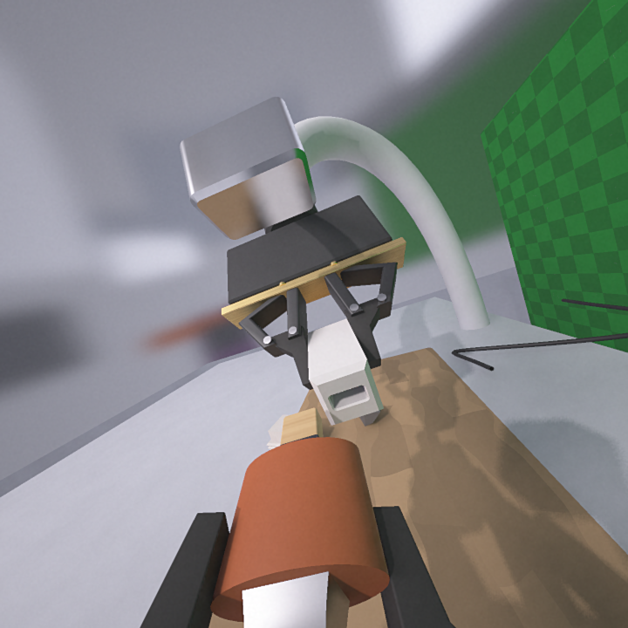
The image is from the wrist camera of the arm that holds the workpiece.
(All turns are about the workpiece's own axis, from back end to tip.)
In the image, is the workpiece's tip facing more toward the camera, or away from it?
Away
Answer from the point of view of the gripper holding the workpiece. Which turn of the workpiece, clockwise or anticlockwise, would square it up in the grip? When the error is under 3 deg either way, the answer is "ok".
Clockwise
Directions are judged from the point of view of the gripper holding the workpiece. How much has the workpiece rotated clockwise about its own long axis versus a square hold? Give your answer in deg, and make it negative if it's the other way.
-20
